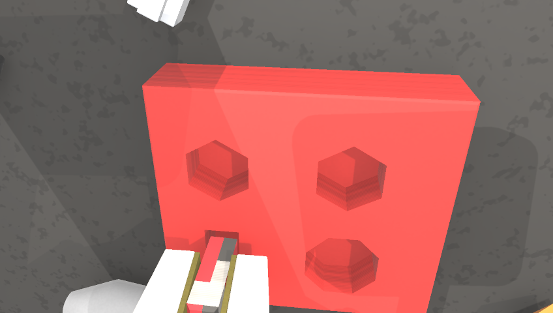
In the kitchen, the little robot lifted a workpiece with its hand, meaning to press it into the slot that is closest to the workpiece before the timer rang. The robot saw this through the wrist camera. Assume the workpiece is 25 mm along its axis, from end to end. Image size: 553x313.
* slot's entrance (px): (223, 257)
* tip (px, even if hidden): (225, 258)
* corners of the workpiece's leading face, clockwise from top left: (214, 237), (234, 239), (234, 278), (216, 276)
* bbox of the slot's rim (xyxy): [204, 229, 240, 282]
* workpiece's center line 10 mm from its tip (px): (217, 285)
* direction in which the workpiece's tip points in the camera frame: [0.11, -0.48, 0.87]
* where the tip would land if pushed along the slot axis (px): (225, 255)

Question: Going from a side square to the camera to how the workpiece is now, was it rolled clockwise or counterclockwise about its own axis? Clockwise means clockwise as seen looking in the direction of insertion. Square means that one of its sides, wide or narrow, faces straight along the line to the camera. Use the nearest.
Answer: counterclockwise

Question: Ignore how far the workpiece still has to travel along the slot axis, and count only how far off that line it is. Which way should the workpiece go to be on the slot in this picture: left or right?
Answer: left
